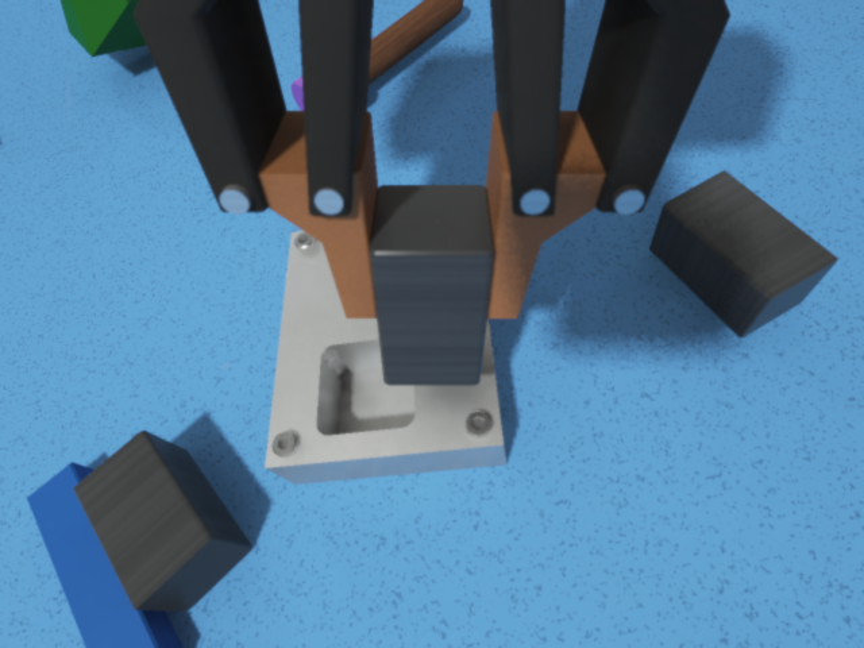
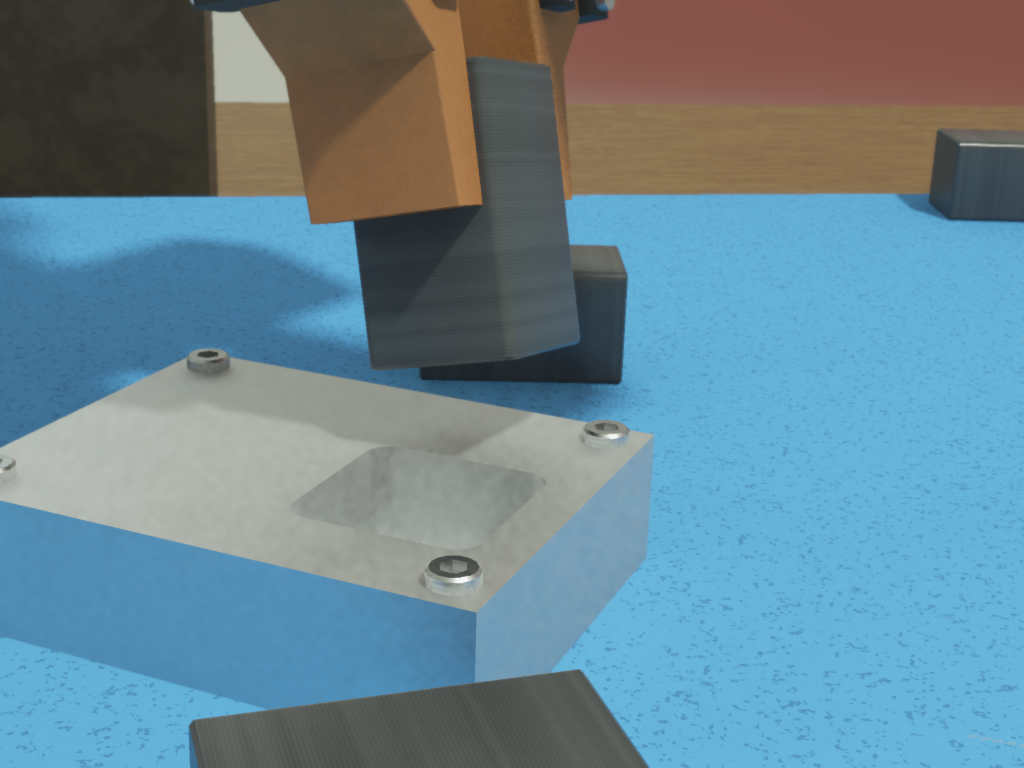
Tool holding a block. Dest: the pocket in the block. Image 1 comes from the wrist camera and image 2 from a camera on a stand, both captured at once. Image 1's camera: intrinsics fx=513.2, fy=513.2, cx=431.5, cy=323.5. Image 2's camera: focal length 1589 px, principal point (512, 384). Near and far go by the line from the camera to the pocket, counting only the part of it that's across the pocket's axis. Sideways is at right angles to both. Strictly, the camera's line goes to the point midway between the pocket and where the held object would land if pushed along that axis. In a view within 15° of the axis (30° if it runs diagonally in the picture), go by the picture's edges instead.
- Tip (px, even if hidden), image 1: (432, 349)
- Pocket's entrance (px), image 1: (365, 384)
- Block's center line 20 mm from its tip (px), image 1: (432, 290)
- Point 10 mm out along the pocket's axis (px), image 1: (354, 369)
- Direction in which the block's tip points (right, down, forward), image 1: [0.00, 0.69, 0.73]
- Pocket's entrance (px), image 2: (420, 494)
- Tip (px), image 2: (477, 356)
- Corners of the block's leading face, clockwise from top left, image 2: (371, 371), (446, 353), (579, 342), (513, 359)
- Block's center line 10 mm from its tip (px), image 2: (469, 285)
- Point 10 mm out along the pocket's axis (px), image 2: (421, 422)
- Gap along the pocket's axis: 0.0126 m
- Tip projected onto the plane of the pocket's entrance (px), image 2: (475, 440)
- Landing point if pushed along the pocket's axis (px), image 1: (439, 370)
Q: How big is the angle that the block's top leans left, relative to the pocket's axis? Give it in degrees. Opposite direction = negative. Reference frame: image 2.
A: 8
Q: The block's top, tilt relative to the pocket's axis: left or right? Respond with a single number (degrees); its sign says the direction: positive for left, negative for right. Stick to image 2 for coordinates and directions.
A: 8
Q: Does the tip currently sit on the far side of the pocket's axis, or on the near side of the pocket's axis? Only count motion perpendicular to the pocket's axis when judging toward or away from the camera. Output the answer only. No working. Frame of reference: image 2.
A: Far side
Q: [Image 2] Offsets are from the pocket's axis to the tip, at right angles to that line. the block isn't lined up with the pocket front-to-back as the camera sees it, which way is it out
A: back, away from the camera
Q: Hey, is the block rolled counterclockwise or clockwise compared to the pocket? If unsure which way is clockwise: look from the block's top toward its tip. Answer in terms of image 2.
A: Clockwise
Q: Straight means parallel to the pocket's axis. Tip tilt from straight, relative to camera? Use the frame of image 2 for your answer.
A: 15° toward the camera.
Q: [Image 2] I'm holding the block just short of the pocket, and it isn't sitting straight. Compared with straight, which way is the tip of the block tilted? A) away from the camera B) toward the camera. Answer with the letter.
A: B
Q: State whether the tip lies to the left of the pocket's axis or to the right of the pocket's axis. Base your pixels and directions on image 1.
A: Right
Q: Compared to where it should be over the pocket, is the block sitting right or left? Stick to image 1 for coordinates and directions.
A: right
